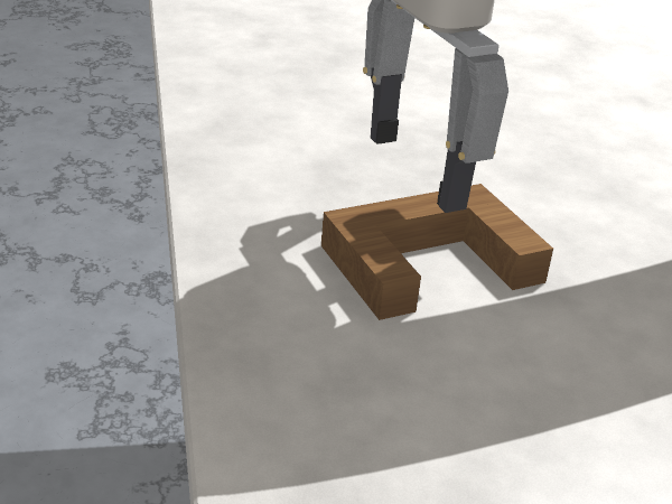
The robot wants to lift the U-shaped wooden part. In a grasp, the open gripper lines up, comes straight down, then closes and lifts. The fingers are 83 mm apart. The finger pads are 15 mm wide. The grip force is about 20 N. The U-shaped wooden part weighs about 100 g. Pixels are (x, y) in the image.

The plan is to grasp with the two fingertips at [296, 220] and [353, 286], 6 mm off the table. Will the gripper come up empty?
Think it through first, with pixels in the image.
Way in: a finger hits the U-shaped wooden part at [361, 258].
Answer: Yes.
